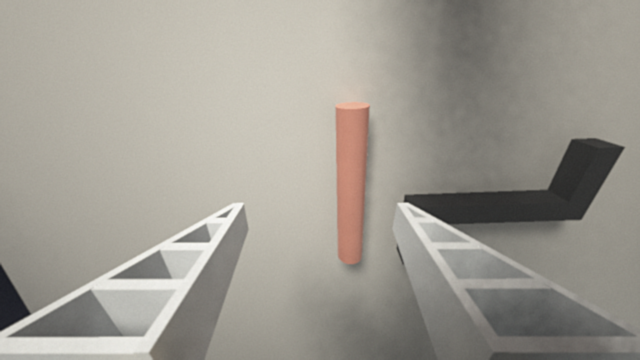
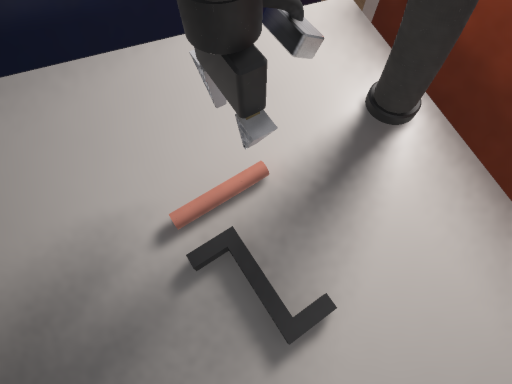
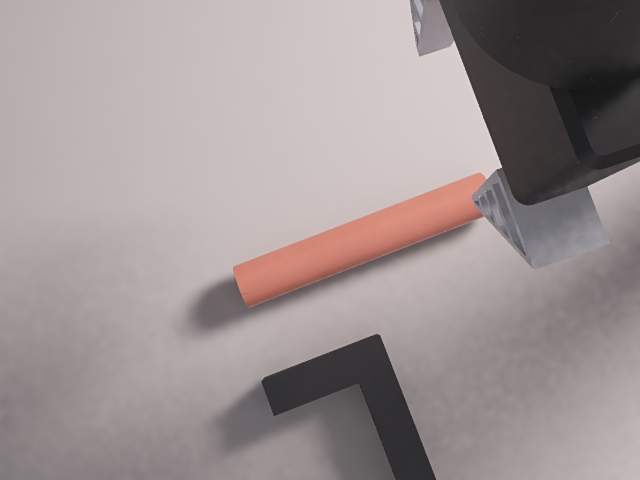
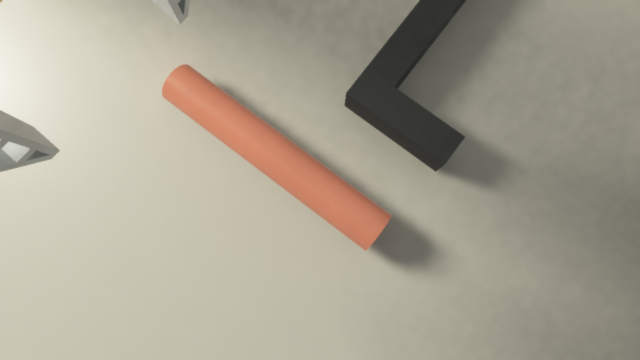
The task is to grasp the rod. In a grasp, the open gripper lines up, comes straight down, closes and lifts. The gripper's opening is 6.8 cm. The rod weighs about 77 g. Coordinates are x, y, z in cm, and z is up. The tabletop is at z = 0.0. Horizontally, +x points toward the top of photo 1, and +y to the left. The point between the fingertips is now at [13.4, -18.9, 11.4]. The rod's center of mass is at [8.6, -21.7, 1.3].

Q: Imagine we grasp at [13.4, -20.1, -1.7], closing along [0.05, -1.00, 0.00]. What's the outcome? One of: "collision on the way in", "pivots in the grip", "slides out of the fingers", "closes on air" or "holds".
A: collision on the way in
